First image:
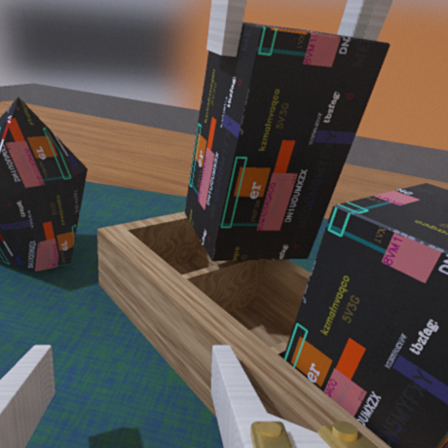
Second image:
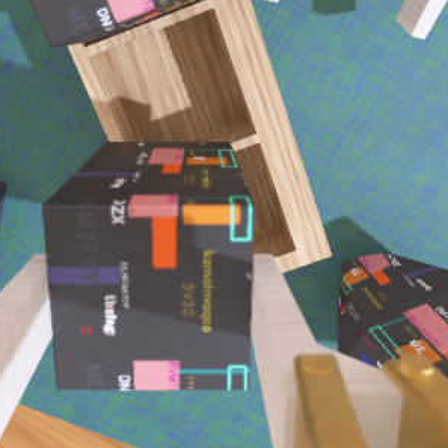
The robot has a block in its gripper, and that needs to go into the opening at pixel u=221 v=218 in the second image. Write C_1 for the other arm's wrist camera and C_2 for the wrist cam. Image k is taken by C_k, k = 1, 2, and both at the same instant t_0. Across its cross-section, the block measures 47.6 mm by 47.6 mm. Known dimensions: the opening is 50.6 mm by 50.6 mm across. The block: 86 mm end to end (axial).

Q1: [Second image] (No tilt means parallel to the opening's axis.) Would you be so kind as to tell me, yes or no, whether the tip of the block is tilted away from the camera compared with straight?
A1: Yes
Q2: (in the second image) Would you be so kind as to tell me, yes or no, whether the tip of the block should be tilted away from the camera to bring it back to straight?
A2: No
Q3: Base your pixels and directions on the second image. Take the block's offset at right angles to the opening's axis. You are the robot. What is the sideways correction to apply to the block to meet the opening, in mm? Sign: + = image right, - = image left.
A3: +20.6 mm
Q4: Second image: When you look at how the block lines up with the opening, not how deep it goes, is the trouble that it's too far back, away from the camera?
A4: No
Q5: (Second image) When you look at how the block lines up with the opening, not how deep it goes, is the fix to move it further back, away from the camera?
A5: Yes
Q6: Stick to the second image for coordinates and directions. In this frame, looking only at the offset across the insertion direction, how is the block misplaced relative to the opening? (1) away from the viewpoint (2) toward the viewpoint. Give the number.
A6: 2
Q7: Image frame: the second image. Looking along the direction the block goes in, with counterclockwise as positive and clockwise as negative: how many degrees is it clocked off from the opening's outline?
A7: -20.4°
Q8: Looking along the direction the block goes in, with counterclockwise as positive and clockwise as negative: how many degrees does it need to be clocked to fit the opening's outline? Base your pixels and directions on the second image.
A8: 20.4°
